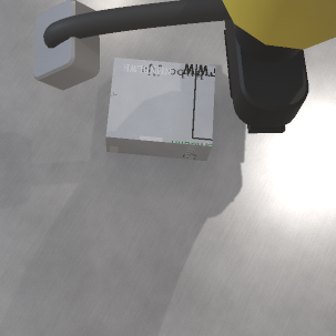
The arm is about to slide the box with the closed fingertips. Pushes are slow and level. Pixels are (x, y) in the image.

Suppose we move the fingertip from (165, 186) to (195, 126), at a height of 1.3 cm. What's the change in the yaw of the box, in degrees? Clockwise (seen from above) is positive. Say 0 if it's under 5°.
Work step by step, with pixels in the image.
In the image, it goes mostly up.
The center of mass is at (160, 109).
The push's line passes right of the center of mass.
Pushing up, right of the center of mass, turns it counterclockwise.
Answer: -29
